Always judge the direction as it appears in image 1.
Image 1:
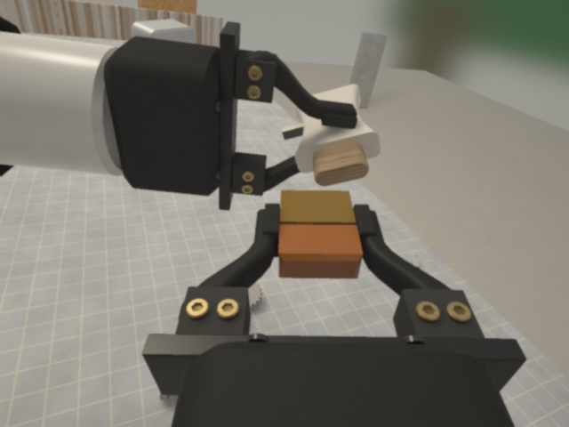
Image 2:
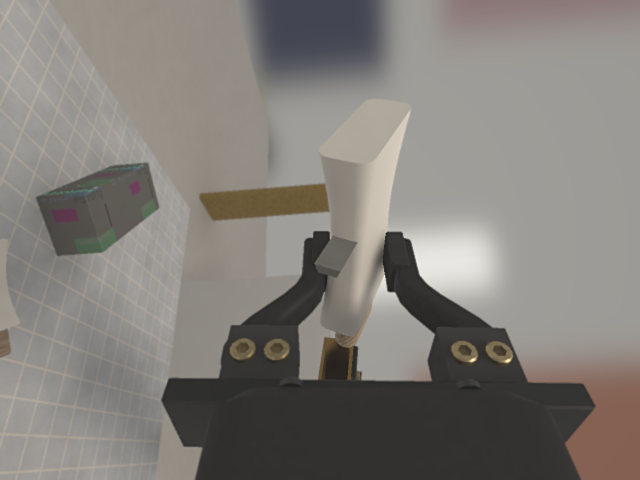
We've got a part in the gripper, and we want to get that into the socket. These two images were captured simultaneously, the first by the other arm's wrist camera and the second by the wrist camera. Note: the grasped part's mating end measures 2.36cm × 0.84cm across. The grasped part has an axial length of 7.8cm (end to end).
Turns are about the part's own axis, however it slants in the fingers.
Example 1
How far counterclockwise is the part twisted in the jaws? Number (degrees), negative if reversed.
22.9
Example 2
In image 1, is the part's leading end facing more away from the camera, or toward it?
toward
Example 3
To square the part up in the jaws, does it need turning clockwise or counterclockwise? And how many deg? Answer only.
clockwise, 22.9°
